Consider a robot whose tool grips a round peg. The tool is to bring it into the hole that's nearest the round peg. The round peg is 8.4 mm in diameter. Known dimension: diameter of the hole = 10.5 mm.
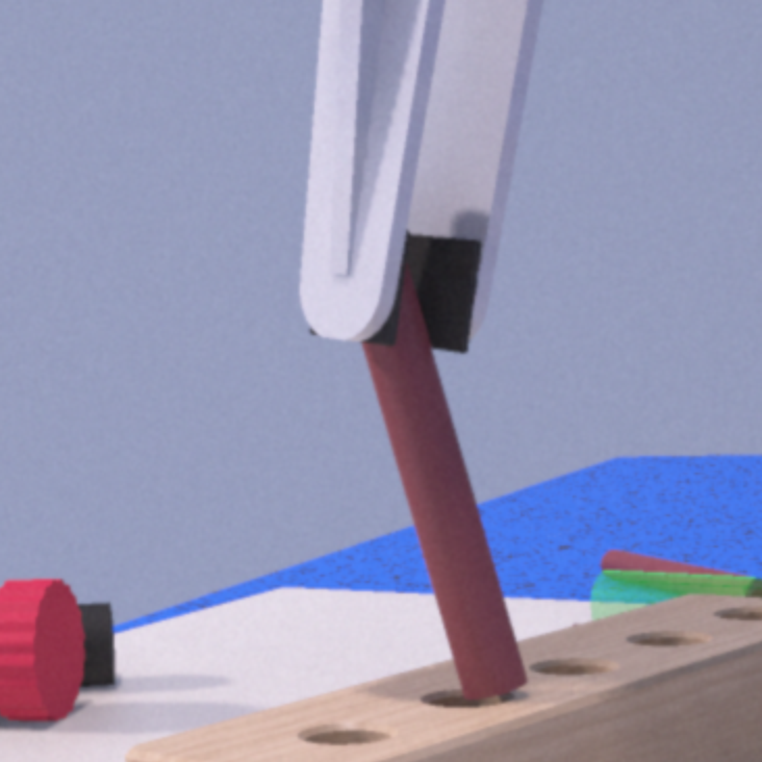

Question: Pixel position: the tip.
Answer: [496, 688]
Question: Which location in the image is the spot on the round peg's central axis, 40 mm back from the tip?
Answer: [408, 387]
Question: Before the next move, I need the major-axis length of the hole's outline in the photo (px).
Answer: 84 px
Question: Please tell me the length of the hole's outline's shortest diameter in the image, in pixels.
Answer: 17 px
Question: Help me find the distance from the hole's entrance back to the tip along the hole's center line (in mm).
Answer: 1 mm
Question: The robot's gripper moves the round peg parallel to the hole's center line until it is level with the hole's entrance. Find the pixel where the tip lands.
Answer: [496, 696]
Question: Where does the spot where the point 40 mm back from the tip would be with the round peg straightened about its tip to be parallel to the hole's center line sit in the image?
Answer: [476, 375]
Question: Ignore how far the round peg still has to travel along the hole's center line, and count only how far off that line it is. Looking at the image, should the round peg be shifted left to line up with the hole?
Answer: Yes
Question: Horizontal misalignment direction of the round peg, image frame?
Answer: right
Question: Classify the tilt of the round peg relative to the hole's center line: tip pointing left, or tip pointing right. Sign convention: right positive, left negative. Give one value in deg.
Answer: 12
